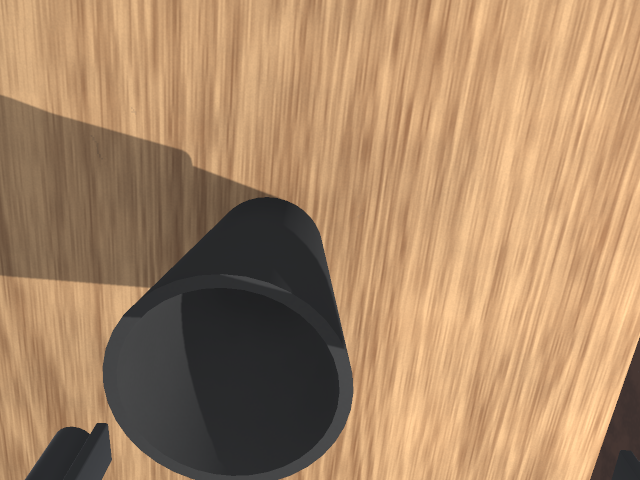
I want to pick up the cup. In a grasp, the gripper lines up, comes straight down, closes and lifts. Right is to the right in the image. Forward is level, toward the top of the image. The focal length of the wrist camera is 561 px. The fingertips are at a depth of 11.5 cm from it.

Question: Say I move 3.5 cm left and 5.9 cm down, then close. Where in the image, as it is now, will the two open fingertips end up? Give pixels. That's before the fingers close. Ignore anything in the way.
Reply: (68, 304) and (405, 321)

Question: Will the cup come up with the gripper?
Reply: Yes.
